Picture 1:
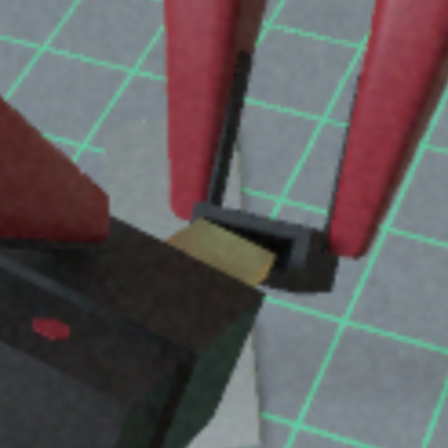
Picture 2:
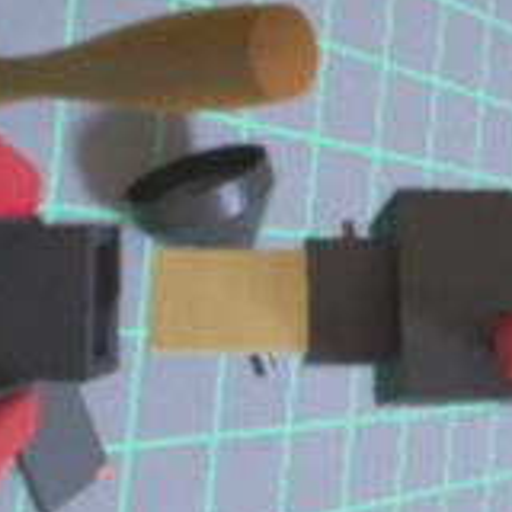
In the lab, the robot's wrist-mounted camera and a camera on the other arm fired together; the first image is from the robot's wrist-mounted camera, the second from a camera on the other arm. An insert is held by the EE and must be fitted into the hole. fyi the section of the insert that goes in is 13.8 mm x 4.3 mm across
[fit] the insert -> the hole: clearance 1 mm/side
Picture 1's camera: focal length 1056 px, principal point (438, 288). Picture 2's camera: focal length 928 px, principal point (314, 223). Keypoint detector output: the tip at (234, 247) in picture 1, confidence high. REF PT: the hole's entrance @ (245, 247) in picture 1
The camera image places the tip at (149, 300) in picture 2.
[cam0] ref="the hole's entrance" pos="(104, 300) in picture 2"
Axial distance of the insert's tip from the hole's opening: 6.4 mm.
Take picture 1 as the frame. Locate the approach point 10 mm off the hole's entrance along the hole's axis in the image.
(226, 245)

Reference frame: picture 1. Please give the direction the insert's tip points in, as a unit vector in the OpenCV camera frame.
[0.18, -0.30, 0.94]

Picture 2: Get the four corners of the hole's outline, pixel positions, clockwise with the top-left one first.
(97, 243), (114, 242), (112, 354), (94, 360)

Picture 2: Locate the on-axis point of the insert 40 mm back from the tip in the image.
(435, 302)

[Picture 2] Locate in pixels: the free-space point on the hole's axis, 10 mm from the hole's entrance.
(174, 302)

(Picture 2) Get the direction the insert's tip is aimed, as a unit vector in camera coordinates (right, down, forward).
[-0.99, -0.02, -0.13]

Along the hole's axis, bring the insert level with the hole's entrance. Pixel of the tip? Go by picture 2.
(105, 299)

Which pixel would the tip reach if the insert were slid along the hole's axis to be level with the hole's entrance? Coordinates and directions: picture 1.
(246, 248)

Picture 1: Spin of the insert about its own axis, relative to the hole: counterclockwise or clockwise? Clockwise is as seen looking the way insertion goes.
Clockwise

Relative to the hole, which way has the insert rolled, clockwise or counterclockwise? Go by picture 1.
Clockwise

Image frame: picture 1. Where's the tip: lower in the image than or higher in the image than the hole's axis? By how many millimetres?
Lower, 0.2 mm

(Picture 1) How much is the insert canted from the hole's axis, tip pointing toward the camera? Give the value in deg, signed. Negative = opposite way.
2.0

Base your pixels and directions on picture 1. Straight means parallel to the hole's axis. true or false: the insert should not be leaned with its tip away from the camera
false

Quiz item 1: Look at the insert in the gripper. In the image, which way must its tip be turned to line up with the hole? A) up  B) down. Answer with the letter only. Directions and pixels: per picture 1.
B

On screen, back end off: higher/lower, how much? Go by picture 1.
Lower, 17.3°

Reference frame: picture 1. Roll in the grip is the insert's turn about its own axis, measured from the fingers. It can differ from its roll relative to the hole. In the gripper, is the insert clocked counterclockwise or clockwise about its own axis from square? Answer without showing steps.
Clockwise

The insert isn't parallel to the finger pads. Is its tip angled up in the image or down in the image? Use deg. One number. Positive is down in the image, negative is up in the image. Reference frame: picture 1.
-17.0

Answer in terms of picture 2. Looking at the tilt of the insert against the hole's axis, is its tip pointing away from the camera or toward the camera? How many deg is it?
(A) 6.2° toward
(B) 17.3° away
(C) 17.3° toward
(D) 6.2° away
C

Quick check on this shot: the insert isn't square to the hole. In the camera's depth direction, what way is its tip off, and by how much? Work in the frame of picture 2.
Toward the camera, 17.3°
